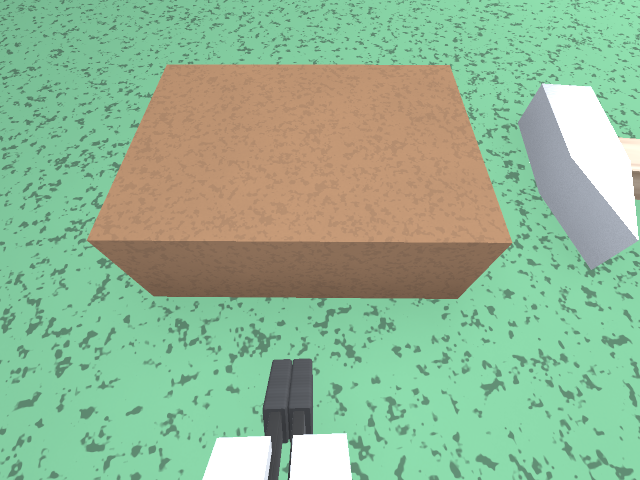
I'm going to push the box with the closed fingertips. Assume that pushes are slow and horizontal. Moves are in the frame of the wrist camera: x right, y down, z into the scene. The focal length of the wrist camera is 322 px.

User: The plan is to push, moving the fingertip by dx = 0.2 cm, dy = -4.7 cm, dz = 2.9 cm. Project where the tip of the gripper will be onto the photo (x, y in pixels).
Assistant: (303, 244)

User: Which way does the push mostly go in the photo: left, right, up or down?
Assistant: up

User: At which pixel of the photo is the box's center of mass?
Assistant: (306, 177)

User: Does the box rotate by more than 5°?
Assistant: No.

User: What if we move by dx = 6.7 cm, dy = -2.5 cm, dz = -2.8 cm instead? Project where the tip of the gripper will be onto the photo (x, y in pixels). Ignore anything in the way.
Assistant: (526, 328)

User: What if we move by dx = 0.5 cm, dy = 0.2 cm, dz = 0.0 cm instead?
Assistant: (305, 379)

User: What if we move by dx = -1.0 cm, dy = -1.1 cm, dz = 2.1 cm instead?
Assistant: (274, 329)

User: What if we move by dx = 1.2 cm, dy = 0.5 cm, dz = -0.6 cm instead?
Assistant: (325, 396)
